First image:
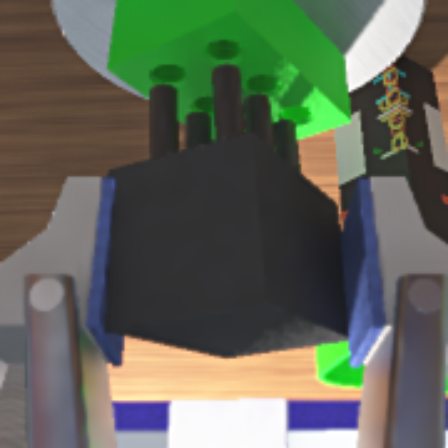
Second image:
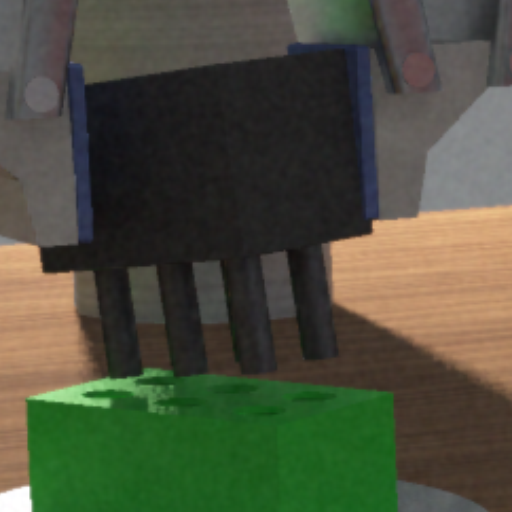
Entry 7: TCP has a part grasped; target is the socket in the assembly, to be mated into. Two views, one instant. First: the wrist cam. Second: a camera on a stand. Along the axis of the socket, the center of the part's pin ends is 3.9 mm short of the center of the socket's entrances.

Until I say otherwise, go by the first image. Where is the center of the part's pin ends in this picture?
[226, 108]

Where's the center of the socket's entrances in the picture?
[235, 97]

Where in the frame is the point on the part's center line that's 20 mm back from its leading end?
[234, 214]

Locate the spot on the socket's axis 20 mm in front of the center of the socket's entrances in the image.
[234, 194]

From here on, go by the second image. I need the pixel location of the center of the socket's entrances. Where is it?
[207, 395]

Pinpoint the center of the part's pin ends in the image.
[222, 367]

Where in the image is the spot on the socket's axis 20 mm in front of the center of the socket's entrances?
[201, 246]

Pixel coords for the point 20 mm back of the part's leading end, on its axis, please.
[199, 217]

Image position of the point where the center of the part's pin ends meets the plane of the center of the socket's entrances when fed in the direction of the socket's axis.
[223, 396]

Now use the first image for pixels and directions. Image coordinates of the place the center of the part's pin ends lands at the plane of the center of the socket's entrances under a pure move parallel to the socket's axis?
[227, 90]

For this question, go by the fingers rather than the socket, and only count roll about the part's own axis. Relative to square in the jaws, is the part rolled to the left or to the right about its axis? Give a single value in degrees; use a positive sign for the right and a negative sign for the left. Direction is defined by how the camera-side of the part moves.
-26

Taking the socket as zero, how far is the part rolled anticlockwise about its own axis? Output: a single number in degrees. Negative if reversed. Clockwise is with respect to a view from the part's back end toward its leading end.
-8

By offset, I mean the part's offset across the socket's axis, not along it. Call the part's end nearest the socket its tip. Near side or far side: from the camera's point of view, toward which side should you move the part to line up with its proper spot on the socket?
Far side

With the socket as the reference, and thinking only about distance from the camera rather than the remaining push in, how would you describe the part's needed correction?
Further from the camera

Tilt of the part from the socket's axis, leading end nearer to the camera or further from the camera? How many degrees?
nearer, 6 degrees

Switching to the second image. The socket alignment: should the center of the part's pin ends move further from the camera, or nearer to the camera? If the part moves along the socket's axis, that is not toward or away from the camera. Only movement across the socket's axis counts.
further

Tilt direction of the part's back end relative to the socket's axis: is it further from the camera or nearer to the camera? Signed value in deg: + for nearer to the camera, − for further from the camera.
-4

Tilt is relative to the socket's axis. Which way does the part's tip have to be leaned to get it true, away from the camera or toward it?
Away
